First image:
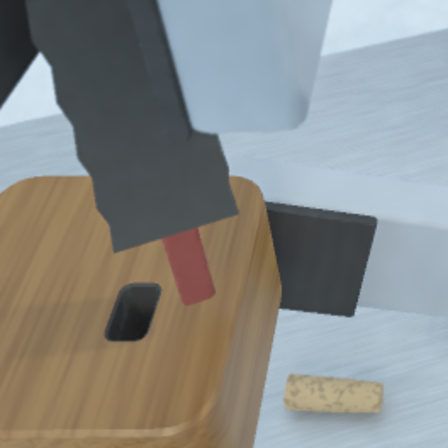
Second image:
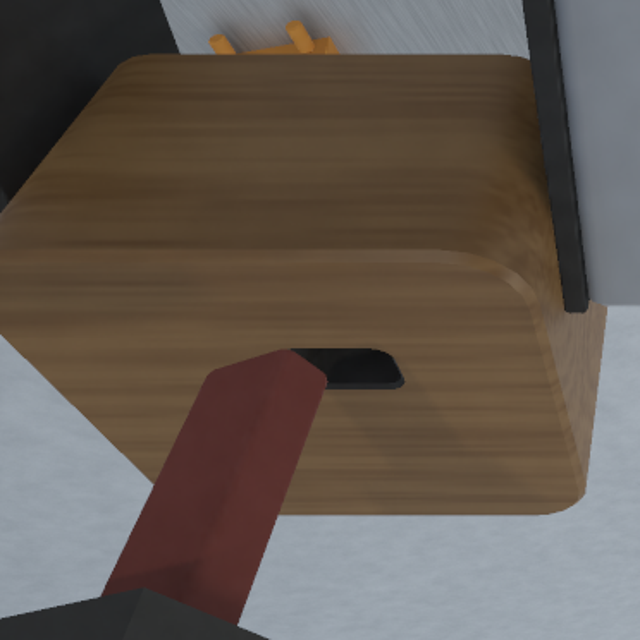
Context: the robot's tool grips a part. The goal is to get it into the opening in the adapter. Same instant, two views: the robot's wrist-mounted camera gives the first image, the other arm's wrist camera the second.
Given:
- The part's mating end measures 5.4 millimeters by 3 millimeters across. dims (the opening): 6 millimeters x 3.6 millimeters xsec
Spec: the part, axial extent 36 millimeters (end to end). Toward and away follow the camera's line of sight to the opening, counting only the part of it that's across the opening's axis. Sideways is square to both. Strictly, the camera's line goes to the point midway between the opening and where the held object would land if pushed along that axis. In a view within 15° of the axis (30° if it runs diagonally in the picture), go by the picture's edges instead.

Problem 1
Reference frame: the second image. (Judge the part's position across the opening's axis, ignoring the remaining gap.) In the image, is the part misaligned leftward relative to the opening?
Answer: Yes
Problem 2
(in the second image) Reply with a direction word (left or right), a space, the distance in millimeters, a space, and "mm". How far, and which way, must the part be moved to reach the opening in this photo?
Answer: right 3 mm
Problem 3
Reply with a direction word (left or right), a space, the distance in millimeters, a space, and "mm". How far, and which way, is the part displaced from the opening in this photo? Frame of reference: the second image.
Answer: left 3 mm
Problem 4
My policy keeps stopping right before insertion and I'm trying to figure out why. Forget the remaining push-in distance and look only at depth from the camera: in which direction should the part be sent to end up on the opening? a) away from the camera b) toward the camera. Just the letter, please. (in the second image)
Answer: a
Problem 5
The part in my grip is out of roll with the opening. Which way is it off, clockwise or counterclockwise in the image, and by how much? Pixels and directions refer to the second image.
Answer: Counterclockwise, by 24°.
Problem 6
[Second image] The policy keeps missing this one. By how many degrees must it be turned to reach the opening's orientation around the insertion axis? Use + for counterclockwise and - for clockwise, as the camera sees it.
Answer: -24°
